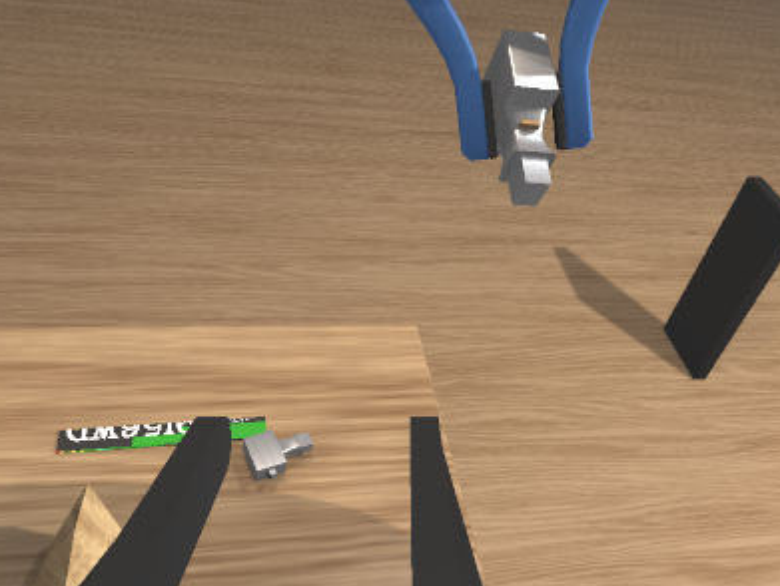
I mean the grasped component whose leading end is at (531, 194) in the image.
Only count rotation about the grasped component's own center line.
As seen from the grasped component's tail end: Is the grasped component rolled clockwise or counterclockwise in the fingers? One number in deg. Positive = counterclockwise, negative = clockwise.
19

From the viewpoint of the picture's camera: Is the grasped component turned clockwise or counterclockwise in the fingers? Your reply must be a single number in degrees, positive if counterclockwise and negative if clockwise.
-19
